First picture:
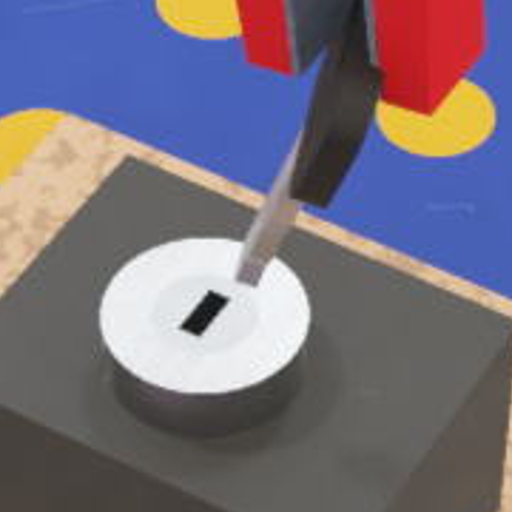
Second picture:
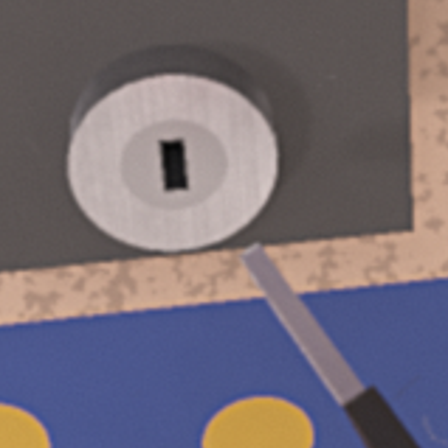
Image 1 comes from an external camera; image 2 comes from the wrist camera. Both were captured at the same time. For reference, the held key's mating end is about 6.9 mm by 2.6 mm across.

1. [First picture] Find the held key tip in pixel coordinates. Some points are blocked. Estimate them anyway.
(244, 277)
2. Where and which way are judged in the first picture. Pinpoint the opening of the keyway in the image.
(204, 313)
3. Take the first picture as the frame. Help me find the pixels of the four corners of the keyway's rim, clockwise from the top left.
(209, 289), (231, 299), (199, 338), (177, 328)
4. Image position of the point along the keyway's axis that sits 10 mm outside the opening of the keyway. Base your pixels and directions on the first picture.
(203, 256)
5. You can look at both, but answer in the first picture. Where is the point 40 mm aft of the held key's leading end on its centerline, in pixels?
(339, 101)
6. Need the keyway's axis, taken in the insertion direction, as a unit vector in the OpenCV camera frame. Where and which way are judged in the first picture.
[-0.02, 0.64, 0.77]
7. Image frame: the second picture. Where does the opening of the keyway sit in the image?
(174, 165)
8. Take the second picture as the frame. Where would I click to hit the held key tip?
(250, 254)
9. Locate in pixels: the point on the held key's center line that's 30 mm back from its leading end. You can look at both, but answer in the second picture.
(367, 418)
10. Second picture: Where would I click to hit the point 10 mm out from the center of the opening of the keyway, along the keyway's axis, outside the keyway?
(174, 208)
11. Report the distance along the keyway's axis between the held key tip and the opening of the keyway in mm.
14.9 mm
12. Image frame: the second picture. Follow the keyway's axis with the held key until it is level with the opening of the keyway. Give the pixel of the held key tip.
(244, 188)
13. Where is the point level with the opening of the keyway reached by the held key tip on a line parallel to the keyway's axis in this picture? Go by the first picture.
(245, 363)
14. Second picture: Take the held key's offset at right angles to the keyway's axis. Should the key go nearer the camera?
Yes
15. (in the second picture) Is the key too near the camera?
No
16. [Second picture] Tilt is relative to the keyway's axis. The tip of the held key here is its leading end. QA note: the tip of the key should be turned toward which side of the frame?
Right
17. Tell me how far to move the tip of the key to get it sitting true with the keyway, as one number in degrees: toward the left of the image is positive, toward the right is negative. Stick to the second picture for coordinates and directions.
-21°
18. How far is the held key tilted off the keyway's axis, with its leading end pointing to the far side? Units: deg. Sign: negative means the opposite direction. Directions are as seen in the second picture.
-6
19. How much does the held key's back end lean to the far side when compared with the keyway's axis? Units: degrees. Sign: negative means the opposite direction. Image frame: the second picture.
6
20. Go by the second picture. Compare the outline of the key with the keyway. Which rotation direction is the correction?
Clockwise
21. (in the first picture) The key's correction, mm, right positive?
-4.7 mm
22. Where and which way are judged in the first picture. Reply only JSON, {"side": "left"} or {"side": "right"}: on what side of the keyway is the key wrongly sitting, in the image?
{"side": "right"}
